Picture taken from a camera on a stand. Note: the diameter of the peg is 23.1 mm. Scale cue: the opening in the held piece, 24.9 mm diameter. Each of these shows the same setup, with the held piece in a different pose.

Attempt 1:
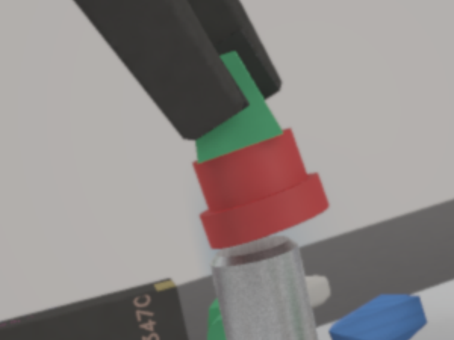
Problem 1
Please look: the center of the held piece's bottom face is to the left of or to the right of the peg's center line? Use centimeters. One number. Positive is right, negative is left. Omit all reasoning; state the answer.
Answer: 0.6

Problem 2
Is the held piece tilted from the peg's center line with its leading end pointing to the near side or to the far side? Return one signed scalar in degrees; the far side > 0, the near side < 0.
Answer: -3

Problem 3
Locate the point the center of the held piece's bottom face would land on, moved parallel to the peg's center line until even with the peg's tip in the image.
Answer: (273,243)

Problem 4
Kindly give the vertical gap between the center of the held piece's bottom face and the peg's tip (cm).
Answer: 0.4 cm

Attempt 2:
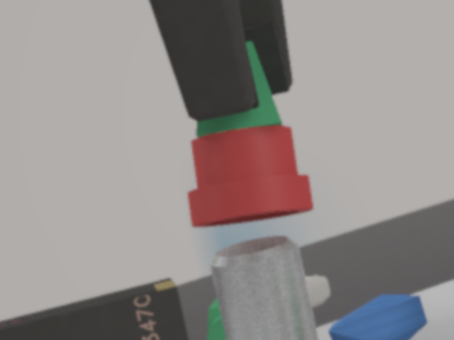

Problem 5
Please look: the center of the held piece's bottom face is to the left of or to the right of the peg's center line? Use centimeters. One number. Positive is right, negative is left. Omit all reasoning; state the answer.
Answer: 0.2

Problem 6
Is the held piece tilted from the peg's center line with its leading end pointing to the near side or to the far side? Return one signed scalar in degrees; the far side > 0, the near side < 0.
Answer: -12

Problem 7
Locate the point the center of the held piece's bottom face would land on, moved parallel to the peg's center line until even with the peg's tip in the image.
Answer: (257,240)

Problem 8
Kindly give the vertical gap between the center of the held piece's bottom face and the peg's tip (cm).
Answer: 0.6 cm

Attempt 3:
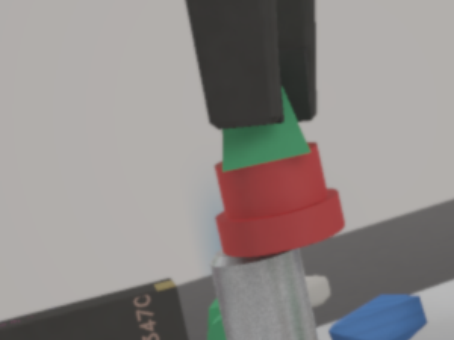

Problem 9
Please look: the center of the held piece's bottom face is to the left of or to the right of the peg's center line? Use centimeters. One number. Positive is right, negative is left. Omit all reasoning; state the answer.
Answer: 0.8

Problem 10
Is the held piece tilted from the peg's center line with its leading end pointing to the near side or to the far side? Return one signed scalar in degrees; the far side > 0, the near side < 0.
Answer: 1

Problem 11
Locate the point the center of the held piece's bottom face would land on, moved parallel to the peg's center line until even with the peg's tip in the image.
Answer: (284,240)

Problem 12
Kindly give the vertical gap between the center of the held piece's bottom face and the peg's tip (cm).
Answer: 0.0 cm

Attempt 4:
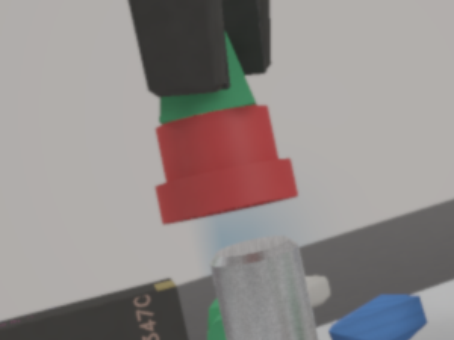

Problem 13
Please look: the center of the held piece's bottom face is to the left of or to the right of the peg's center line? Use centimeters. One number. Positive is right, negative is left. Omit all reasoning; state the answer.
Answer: -0.3

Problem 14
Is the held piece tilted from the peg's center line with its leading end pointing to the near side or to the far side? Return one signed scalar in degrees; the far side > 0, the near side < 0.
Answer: -10

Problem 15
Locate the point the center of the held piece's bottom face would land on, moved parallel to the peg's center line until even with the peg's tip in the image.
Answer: (244,271)

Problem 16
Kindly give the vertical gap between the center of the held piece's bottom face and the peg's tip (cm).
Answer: 1.5 cm
